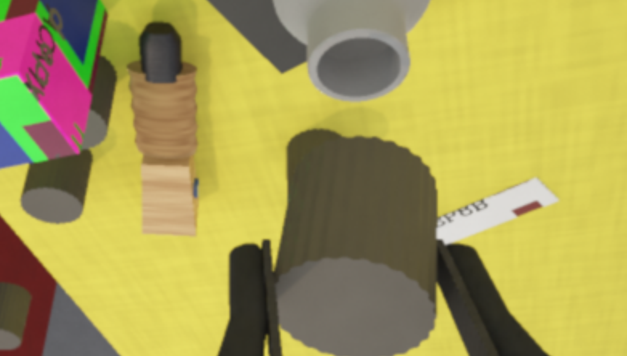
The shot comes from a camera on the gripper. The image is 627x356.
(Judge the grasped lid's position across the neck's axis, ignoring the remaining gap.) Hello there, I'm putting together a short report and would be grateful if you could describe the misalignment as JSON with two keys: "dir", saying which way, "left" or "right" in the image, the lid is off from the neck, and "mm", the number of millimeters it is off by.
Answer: {"dir": "left", "mm": 1.0}
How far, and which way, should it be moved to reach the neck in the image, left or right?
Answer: 1.0 mm right
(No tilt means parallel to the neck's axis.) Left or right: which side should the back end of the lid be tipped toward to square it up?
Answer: Right
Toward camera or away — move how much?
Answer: 5.2 mm toward the camera.
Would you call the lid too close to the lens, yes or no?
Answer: No
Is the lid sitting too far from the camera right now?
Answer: Yes
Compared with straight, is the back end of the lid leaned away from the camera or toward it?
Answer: Toward the camera
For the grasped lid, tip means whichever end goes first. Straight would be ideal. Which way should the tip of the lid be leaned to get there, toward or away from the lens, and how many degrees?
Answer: Toward the lens, 10°
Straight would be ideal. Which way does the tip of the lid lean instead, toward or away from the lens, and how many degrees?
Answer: Away from the lens, 10°
